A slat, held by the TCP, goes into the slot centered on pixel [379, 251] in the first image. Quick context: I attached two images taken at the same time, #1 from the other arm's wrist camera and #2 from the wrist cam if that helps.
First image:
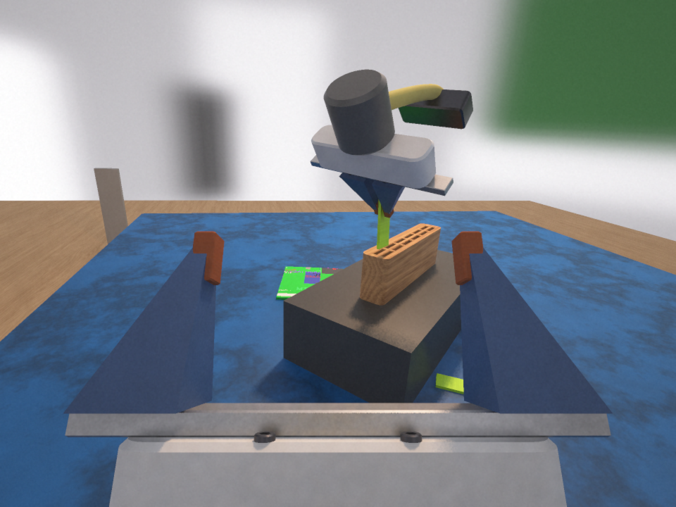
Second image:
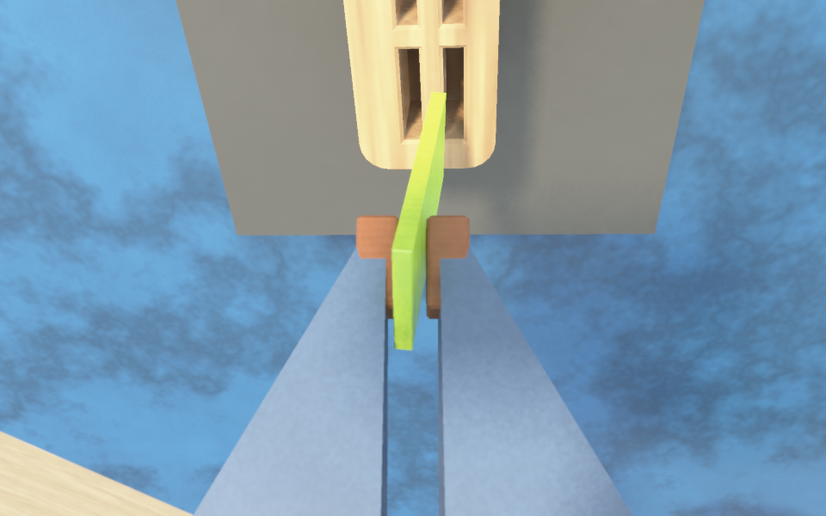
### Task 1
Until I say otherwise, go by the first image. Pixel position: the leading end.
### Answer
(382, 247)
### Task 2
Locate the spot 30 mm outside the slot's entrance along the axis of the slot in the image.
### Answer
(382, 222)
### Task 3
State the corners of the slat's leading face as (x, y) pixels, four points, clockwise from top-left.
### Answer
(376, 249), (386, 244), (388, 245), (379, 249)
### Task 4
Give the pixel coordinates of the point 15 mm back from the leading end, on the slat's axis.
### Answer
(383, 232)
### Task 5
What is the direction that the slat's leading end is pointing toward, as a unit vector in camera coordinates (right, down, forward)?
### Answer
[-0.01, 0.95, 0.30]
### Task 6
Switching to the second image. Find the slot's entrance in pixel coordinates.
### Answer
(411, 97)
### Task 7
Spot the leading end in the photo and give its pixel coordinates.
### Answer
(437, 135)
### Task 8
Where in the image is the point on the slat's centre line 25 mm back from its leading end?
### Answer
(423, 204)
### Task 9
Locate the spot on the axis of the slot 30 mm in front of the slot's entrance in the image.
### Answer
(399, 173)
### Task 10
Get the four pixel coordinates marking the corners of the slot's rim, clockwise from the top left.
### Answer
(398, 50), (418, 49), (422, 141), (403, 141)
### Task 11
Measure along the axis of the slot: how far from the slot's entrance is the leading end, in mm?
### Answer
7.2 mm
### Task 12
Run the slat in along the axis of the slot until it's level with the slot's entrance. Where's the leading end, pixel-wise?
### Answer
(439, 119)
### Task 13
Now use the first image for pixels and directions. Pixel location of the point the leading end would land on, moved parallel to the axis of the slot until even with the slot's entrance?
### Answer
(382, 254)
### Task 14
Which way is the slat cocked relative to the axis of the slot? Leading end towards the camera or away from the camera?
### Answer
towards
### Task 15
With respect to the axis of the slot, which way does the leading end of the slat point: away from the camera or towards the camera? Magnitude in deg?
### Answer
2° towards
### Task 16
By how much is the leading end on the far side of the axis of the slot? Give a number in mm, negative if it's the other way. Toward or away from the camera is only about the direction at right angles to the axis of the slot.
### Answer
-6.9
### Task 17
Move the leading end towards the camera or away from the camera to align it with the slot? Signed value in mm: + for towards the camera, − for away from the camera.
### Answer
-6.9
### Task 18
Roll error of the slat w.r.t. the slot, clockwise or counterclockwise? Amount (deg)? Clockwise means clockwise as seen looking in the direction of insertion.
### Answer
3° clockwise
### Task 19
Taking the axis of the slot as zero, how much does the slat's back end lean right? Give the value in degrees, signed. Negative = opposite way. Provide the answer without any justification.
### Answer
-3
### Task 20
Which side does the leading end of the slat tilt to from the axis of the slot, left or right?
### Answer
right
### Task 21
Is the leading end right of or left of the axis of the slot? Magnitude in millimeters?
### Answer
2.9 mm right
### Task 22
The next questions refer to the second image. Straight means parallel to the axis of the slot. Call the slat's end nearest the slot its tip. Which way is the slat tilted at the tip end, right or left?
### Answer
Right
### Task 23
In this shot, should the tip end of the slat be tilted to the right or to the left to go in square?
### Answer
It should be tilted to the left.
